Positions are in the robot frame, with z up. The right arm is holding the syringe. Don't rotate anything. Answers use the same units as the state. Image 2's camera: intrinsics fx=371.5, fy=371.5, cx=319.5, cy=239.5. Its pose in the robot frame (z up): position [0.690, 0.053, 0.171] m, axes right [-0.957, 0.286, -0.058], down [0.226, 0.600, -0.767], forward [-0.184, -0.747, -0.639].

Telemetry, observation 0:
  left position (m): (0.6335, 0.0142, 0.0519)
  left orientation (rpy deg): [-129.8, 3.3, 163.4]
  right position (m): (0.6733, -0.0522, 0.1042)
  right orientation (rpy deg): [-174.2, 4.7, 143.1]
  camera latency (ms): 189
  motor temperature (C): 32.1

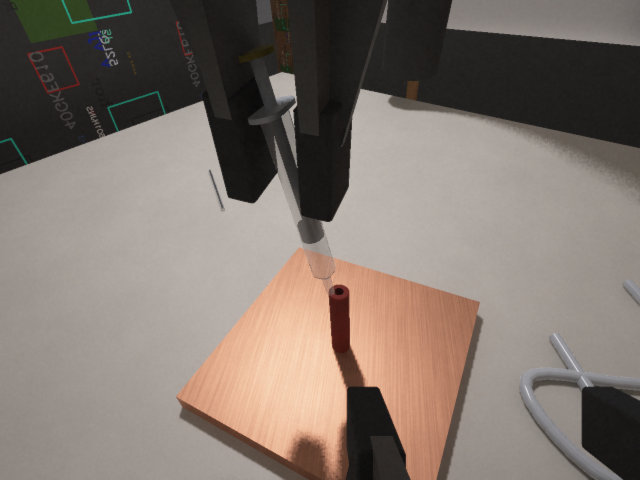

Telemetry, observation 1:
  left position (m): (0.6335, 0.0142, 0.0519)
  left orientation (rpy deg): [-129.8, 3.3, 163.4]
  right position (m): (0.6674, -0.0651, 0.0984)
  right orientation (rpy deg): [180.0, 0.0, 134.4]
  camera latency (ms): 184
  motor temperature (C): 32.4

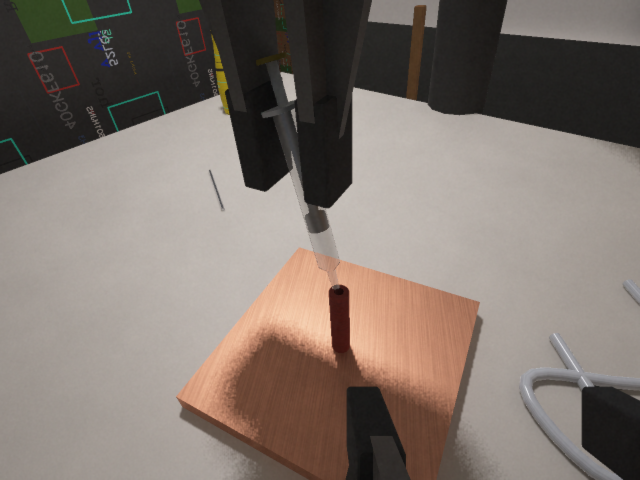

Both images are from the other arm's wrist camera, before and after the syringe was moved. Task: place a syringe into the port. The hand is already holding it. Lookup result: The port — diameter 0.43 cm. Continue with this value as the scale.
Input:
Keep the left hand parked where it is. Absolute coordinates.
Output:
(0.6335, 0.0142, 0.0519)
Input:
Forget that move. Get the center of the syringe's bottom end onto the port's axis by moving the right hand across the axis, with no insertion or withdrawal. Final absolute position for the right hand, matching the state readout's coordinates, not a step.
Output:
(0.6653, -0.0677, 0.0984)
